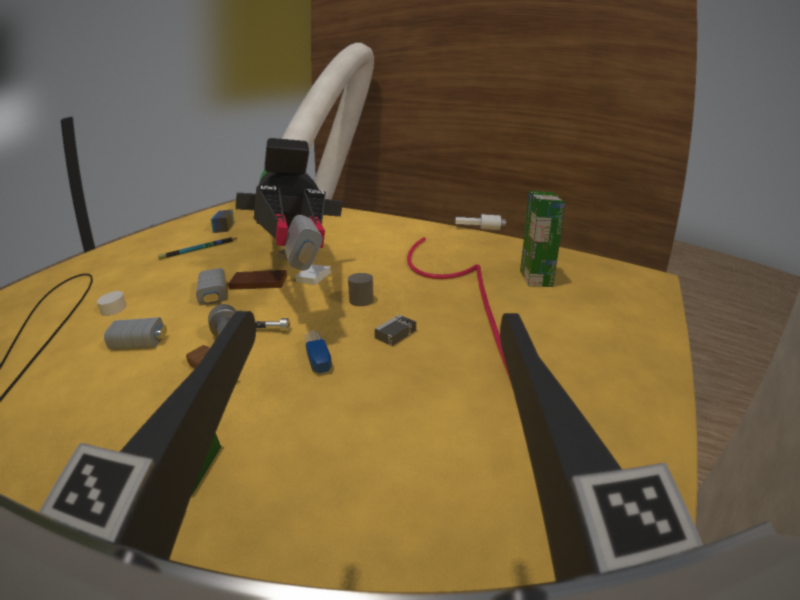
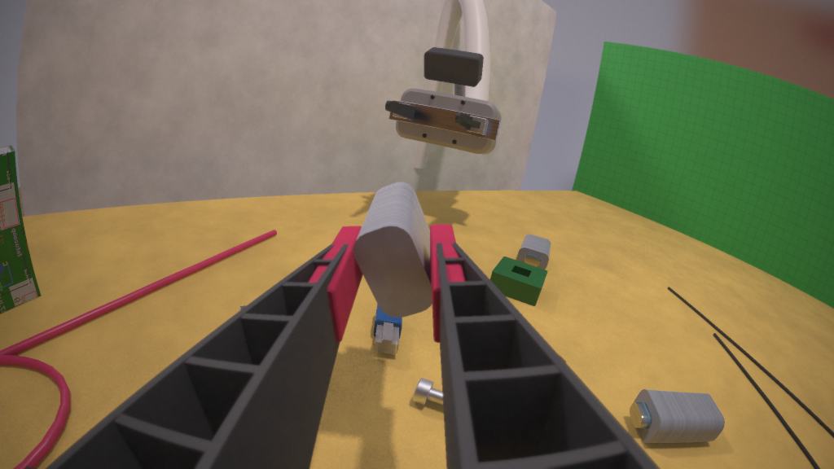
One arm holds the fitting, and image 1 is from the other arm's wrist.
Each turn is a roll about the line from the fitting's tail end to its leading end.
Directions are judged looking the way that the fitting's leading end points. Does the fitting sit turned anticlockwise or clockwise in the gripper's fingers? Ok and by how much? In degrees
Anticlockwise, 19°

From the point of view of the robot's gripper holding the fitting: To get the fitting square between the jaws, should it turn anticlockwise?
No
